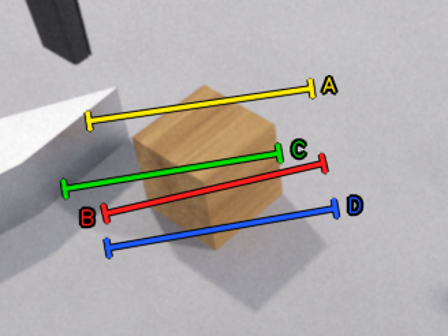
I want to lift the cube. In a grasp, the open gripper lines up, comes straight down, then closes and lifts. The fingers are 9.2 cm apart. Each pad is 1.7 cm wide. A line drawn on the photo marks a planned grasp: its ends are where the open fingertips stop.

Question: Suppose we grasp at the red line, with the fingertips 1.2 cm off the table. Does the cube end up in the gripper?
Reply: Yes
